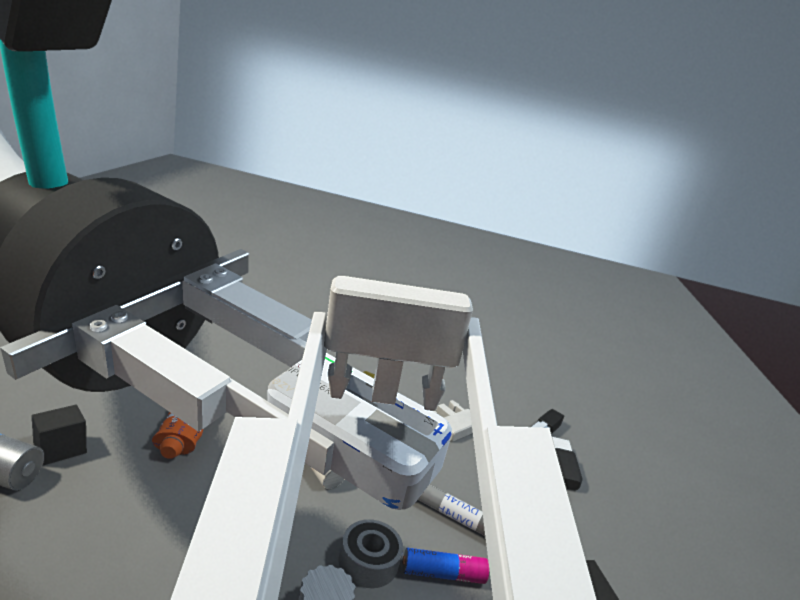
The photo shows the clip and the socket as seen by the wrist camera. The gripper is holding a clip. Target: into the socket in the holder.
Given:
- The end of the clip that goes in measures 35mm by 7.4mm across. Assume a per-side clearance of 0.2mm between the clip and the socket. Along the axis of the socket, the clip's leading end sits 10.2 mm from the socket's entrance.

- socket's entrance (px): (387, 403)
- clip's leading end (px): (383, 397)
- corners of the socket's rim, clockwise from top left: (336, 384), (350, 373), (440, 423), (427, 436)
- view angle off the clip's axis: 54°
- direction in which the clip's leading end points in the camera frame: [-0.16, 0.88, 0.44]
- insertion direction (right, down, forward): [-0.16, 0.84, 0.52]
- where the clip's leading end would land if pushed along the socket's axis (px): (378, 421)

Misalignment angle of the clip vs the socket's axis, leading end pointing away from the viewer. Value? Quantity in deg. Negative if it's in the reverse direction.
-5

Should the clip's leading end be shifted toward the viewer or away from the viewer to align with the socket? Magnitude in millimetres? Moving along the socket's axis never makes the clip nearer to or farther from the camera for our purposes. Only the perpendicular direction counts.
away, 9 mm

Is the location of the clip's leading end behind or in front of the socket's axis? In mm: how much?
in front, 9 mm

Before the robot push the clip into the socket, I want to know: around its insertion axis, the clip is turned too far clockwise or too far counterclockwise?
Too far counterclockwise

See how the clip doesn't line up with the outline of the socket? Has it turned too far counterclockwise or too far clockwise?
counterclockwise
